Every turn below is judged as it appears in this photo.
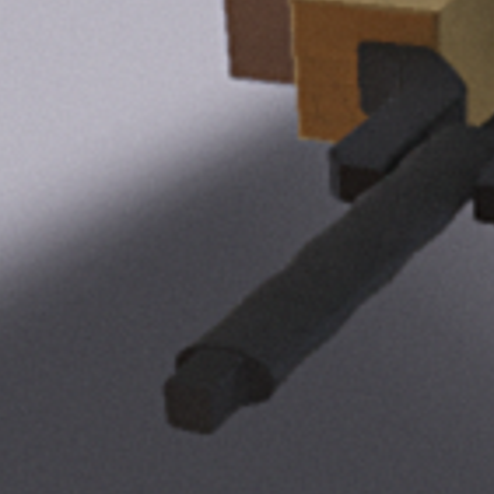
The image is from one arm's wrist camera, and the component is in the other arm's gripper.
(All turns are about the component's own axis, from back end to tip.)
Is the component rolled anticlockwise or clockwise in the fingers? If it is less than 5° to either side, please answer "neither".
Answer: neither
